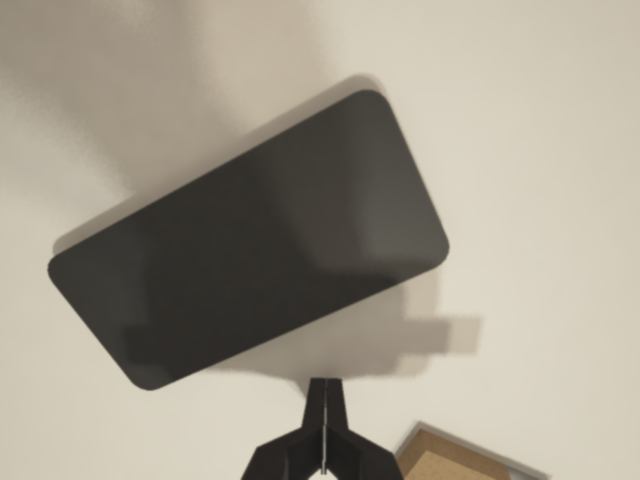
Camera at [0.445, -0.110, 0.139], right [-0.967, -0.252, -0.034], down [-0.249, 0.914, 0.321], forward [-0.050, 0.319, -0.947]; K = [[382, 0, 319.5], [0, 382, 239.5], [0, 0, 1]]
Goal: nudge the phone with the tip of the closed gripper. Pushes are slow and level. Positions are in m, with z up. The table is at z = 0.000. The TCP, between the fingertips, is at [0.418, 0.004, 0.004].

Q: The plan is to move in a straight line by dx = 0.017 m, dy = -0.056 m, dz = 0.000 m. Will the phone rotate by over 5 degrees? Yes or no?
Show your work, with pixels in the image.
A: The push goes from [325, 397] to [319, 272].
In the image, it goes mostly up.
The center of mass is at [245, 257].
The push's line passes right of the center of mass.
Pushing up, right of the center of mass, turns it counterclockwise.
Answer: Yes

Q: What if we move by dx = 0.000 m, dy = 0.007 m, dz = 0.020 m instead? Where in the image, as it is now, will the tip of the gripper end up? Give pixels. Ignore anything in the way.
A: [320, 448]

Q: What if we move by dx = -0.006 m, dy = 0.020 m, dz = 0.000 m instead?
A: [326, 435]
